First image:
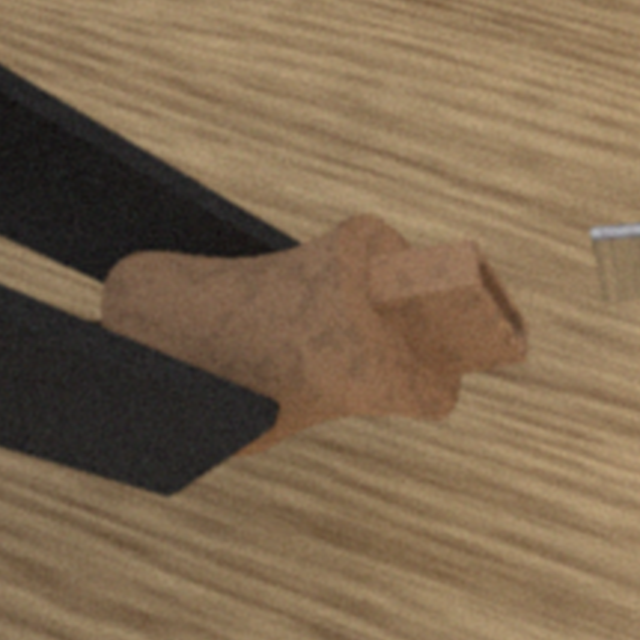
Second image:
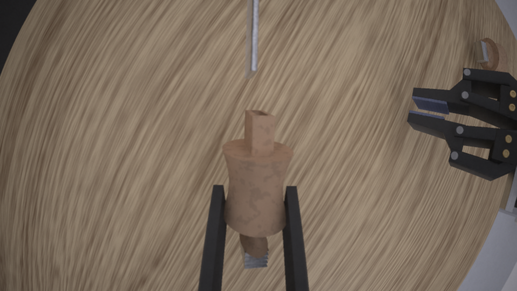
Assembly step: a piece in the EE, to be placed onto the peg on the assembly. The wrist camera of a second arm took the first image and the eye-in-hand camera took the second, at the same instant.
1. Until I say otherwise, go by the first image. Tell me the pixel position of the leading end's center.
[503, 304]
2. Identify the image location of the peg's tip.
[597, 267]
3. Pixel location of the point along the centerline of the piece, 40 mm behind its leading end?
[238, 353]
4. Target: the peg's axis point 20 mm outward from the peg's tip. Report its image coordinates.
[463, 280]
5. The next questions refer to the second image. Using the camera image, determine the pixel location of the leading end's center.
[258, 112]
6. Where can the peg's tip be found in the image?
[250, 75]
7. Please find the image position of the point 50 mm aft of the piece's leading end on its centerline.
[253, 223]
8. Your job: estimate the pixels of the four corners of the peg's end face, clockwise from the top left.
[250, 70], [258, 70], [251, 78], [244, 78]
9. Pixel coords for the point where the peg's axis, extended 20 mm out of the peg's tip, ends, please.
[249, 126]
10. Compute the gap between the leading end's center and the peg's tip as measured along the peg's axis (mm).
15 mm
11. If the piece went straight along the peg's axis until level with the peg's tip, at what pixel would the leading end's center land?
[259, 76]
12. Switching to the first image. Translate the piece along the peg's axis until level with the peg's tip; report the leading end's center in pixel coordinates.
[600, 294]
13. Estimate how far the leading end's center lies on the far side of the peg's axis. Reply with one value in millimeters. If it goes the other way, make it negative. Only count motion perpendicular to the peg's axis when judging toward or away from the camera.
-1
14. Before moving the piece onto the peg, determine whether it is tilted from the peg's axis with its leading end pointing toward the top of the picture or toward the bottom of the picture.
up
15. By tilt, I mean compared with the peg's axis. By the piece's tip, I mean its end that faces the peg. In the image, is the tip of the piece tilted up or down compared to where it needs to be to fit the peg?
up
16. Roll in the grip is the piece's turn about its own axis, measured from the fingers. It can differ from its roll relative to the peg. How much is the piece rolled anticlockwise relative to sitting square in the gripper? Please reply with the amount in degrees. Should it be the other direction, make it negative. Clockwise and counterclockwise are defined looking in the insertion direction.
-10
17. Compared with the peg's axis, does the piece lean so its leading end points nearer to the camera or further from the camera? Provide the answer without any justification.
nearer
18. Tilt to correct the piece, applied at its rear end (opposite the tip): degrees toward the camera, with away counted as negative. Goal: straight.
6°
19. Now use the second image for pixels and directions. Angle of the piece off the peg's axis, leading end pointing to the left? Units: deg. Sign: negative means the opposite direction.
-1
